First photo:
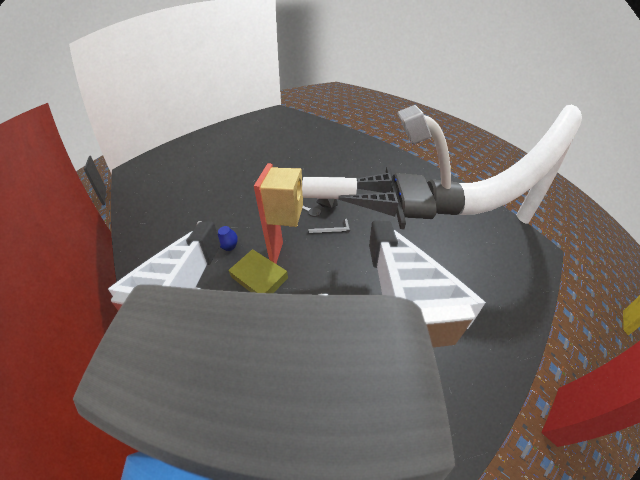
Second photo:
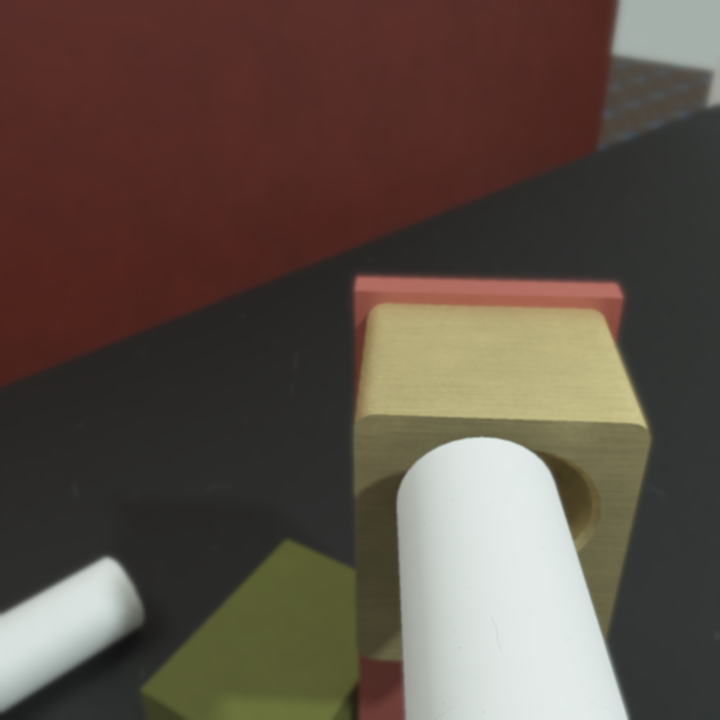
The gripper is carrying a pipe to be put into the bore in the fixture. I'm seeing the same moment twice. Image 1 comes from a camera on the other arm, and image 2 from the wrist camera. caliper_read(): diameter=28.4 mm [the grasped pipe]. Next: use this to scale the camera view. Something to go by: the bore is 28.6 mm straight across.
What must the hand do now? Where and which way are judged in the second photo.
Swing the pipe's rear end 3° to the left, pivoting on its tip. Move the pipe 7.4 mm to the right and 11.4 mm away from the viewer. Then guide it straight in.
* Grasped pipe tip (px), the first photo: [303, 187]
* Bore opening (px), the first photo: [299, 189]
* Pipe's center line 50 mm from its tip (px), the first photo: [341, 188]
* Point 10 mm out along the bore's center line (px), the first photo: [306, 189]
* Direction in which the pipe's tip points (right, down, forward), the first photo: [-1.00, -0.04, 0.09]
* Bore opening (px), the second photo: [518, 514]
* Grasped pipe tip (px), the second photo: [476, 502]
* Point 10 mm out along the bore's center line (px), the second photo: [523, 551]
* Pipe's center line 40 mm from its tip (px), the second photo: [509, 693]
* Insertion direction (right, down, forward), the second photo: [0.06, -0.52, 0.85]
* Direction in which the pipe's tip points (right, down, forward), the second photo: [0.00, -0.50, 0.87]
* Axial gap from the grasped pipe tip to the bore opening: 8.7 mm
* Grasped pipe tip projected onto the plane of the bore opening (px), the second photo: [473, 471]
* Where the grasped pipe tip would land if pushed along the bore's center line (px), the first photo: [297, 187]
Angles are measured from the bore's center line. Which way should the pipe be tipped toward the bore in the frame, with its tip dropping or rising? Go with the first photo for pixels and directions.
rising
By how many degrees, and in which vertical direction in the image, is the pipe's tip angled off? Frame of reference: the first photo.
3° down
